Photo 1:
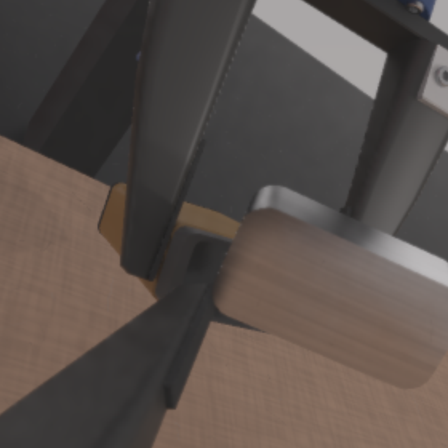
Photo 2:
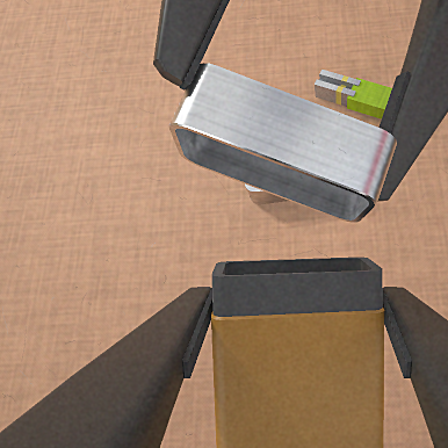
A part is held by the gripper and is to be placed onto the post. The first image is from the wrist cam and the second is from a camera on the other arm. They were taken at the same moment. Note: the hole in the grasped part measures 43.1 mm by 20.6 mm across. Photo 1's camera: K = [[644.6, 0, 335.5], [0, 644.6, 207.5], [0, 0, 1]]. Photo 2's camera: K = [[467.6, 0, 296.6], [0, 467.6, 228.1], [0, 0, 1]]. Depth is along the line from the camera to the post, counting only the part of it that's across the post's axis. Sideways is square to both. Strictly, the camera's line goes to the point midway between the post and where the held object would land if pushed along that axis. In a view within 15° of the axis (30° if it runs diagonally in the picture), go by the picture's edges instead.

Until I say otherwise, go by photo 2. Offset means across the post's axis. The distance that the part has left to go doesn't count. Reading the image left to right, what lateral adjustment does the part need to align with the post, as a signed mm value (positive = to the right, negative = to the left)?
+5.5 mm

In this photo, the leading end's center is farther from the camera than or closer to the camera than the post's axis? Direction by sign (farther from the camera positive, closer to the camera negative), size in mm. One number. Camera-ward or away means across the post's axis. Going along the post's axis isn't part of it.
-12.2

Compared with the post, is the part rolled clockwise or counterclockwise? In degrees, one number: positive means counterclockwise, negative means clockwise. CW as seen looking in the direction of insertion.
-3

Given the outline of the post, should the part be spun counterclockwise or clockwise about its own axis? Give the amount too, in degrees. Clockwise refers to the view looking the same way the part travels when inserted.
Counterclockwise, 3 degrees

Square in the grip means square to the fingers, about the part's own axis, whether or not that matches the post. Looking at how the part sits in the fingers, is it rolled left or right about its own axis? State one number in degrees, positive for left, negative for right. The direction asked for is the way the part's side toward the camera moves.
26

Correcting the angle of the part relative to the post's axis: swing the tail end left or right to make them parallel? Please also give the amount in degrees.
Left, 21 degrees

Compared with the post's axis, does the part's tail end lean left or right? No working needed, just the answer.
Right

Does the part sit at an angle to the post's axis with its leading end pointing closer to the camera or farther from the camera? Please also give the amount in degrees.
Closer, 21 degrees

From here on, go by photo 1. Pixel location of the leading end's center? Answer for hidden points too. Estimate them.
[340, 271]

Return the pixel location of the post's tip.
[257, 291]

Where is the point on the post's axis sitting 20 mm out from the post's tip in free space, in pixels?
[292, 315]

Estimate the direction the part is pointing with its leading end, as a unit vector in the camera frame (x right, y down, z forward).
[0.01, -0.31, 0.95]

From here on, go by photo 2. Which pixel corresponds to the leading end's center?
[271, 178]

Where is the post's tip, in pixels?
[295, 265]

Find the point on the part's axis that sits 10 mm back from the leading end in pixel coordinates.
[286, 139]

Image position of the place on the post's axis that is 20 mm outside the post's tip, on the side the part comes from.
[294, 187]

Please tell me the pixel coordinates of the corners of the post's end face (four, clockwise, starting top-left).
[216, 261], [366, 256], [385, 270], [210, 277]

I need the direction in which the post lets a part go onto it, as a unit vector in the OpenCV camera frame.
[0.02, 0.99, 0.12]

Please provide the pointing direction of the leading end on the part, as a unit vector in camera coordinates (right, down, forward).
[-0.34, 0.91, -0.23]

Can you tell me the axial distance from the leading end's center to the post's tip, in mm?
22.4 mm

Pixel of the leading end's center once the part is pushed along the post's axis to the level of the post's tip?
[273, 277]

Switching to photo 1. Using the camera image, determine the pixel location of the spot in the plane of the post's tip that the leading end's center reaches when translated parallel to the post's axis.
[296, 249]
